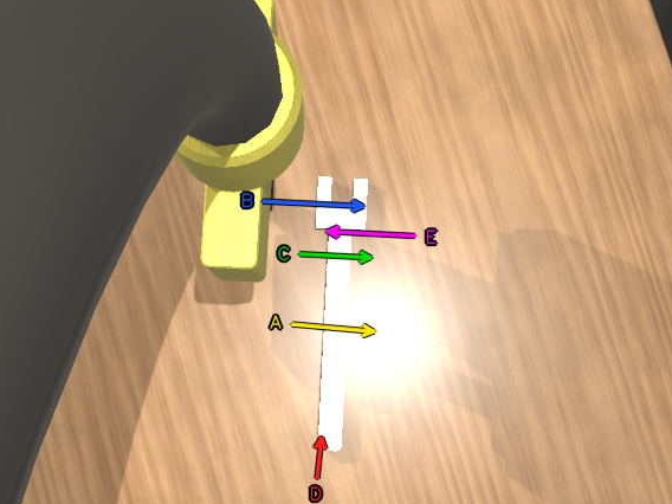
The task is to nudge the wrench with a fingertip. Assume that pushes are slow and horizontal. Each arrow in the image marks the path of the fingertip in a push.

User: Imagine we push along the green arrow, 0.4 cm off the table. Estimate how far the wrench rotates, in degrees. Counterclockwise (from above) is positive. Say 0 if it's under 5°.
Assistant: -20
